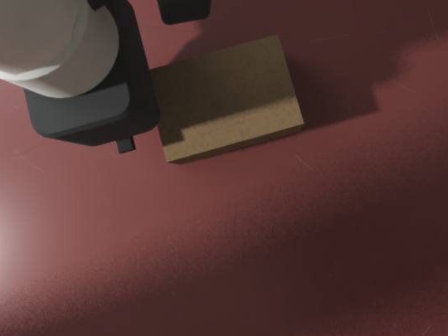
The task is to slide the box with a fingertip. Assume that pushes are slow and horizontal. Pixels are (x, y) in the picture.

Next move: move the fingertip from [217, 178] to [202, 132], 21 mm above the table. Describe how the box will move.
It slides, and turns clockwise by about 20° (seen from above).
